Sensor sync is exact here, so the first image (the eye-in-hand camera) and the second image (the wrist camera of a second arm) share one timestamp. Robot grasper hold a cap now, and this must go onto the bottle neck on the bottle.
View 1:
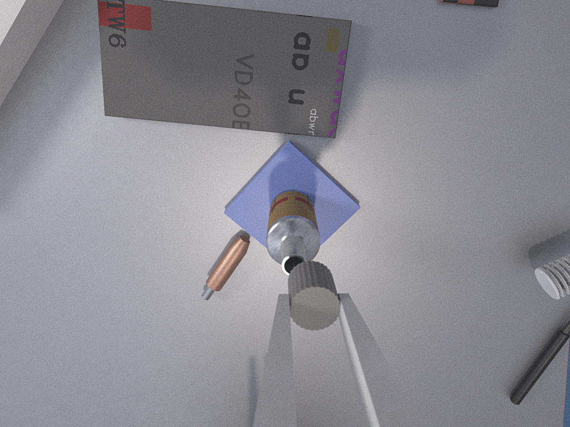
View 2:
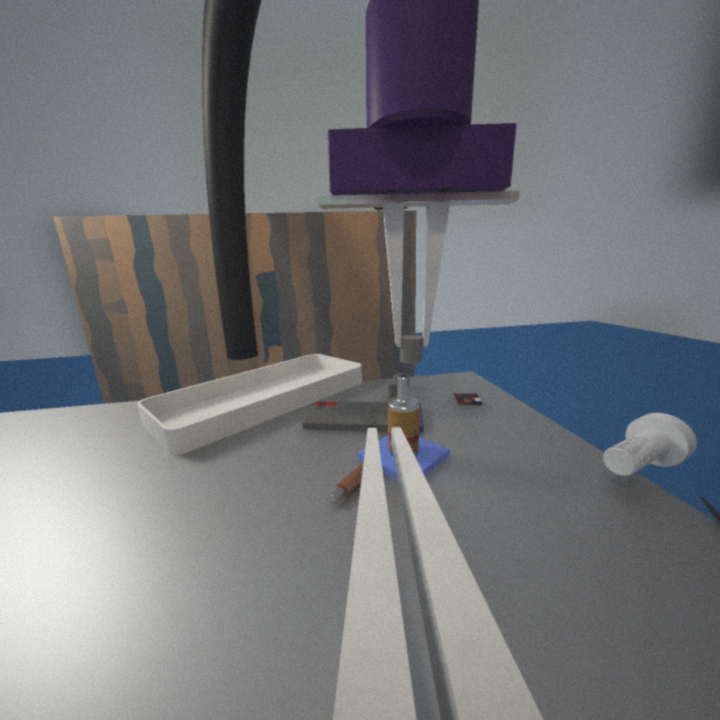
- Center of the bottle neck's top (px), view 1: [294, 265]
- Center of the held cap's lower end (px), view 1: [310, 280]
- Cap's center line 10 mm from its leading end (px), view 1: [312, 295]
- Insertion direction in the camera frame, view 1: [0.00, -0.35, 0.94]
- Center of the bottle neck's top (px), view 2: [403, 376]
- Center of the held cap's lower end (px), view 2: [410, 360]
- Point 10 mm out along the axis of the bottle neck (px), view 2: [403, 363]
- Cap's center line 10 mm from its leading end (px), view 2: [411, 348]
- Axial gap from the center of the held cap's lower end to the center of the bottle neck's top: 12.3 mm
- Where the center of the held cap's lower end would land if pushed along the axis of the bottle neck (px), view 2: [410, 375]
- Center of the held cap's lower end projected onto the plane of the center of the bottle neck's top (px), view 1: [308, 265]
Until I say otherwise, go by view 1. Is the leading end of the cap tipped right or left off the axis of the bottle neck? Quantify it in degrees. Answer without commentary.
1° left
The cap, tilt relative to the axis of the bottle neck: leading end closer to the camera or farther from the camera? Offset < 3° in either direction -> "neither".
neither
